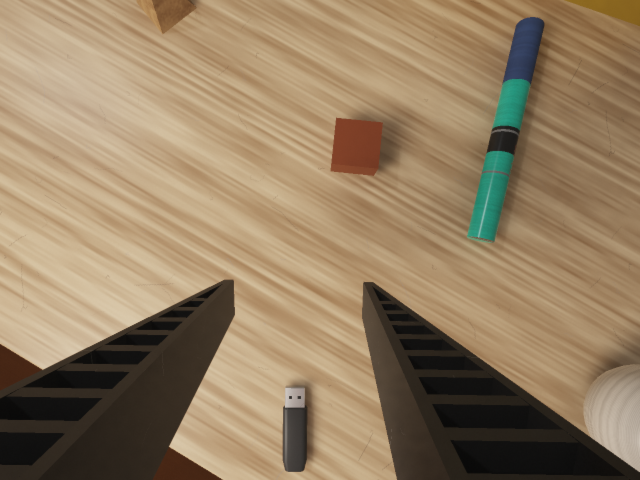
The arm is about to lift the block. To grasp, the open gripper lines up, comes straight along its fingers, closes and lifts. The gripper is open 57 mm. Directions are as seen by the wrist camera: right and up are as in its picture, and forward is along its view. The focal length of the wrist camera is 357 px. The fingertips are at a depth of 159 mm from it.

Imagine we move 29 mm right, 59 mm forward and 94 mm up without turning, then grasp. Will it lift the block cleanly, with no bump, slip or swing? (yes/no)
yes

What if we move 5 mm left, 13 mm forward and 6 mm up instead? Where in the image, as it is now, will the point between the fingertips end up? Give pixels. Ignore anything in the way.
(289, 282)

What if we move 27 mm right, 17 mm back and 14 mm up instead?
(363, 270)

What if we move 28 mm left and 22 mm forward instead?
(246, 291)

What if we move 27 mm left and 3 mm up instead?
(237, 292)

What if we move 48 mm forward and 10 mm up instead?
(303, 268)

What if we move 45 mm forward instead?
(303, 285)

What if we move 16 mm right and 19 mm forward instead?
(333, 292)
